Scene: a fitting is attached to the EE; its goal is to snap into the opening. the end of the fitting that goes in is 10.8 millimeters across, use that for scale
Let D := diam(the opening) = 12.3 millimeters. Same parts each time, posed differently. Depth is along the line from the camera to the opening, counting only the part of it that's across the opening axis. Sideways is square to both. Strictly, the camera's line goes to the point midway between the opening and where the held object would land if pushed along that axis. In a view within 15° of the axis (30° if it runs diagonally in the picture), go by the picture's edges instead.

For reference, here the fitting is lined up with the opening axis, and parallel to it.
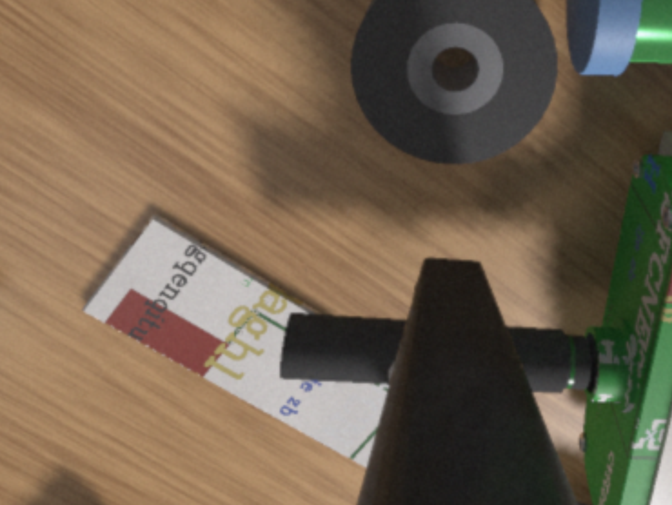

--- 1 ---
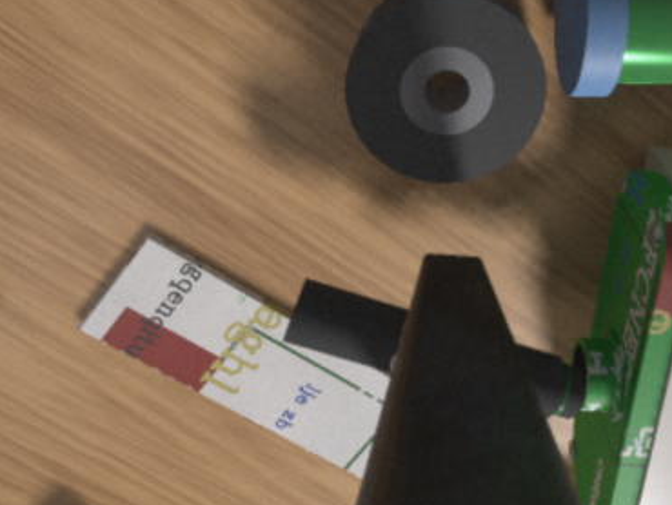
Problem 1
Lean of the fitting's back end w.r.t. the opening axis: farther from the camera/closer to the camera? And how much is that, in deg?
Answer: Closer, 9°
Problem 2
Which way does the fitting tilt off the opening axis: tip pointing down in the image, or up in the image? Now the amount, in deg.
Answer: Down, 13°
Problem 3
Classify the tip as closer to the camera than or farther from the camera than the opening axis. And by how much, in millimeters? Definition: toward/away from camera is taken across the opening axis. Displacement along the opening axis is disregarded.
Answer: Closer, 0.9 mm

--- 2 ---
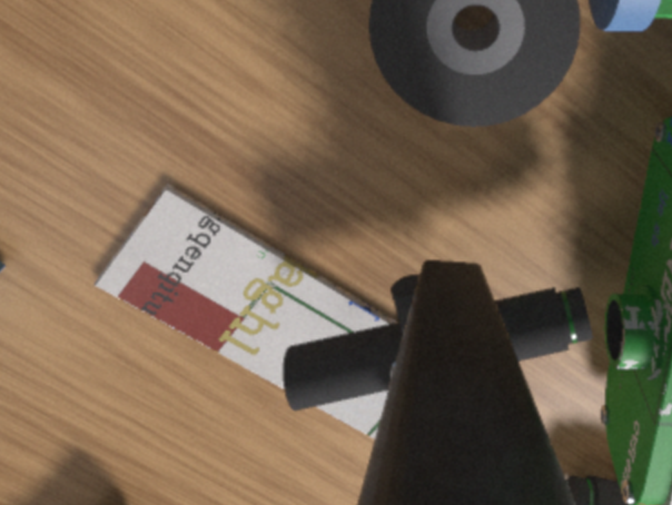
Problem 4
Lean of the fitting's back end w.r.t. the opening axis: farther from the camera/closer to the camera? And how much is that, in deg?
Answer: Farther, 12°
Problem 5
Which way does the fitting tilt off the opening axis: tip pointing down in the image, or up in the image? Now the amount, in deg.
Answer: Up, 14°
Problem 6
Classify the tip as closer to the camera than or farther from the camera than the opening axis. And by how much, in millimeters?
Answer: Closer, 1.6 mm

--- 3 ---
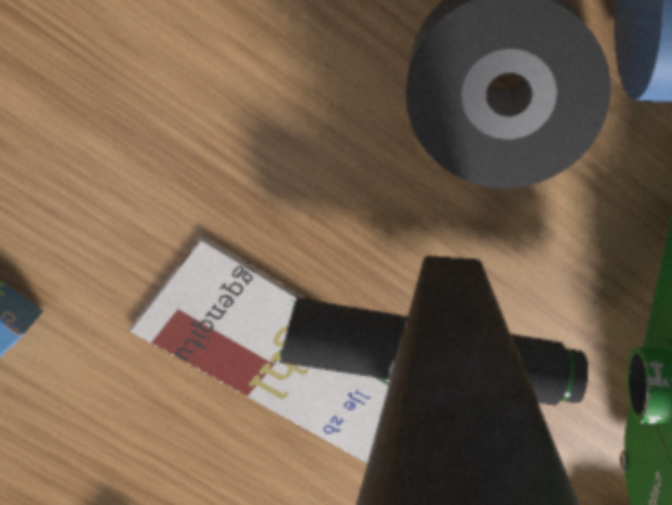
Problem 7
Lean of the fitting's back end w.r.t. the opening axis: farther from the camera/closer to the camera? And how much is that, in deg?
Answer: Closer, 5°
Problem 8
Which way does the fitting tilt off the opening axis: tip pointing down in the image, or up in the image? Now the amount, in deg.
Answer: Down, 5°
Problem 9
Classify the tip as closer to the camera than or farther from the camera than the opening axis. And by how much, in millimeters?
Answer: Farther, 1.4 mm

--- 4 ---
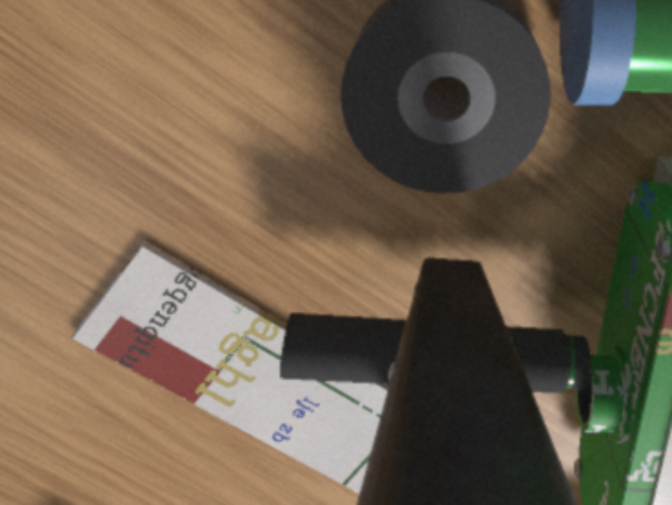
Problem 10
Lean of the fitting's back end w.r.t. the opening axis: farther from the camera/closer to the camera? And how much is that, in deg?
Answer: 0°
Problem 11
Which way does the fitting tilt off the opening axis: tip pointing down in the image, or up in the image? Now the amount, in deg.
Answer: 0°

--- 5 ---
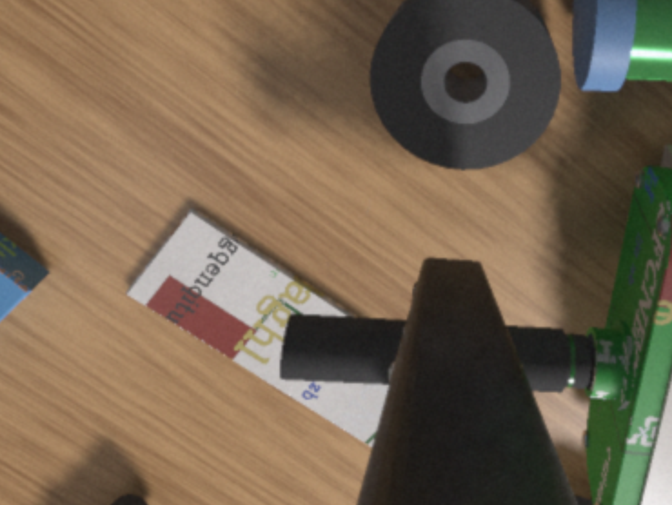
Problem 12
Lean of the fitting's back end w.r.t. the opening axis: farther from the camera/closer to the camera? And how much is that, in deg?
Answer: Closer, 1°
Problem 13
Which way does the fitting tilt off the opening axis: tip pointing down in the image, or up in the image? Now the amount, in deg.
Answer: Up, 3°
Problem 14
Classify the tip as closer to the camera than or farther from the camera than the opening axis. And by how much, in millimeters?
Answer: Closer, 10.0 mm

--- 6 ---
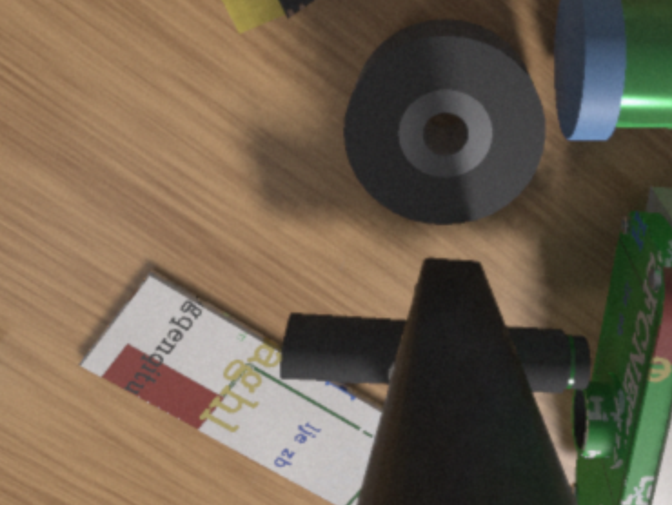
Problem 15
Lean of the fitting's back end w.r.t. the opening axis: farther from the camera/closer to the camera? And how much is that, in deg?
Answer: 0°
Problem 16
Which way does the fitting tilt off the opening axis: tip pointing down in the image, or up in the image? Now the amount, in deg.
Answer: 0°
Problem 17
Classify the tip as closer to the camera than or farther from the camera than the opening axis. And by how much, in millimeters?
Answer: Closer, 7.9 mm

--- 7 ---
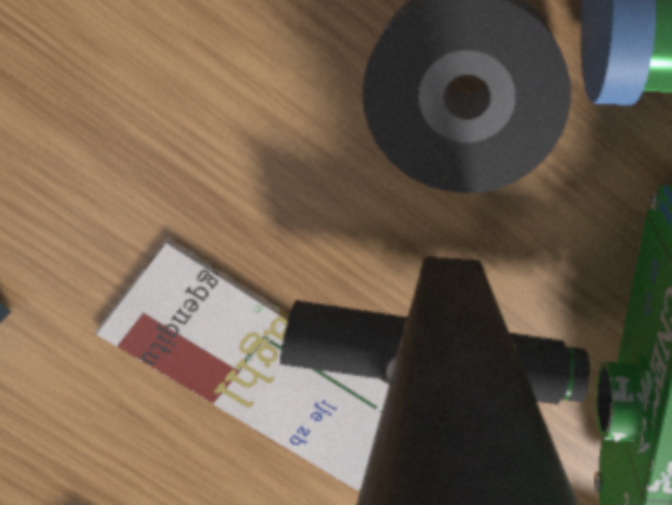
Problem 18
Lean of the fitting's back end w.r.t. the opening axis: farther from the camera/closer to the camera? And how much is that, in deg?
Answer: Closer, 2°
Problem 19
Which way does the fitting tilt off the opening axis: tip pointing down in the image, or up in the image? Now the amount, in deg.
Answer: Down, 3°
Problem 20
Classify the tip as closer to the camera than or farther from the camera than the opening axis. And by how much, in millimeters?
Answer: Farther, 1.6 mm
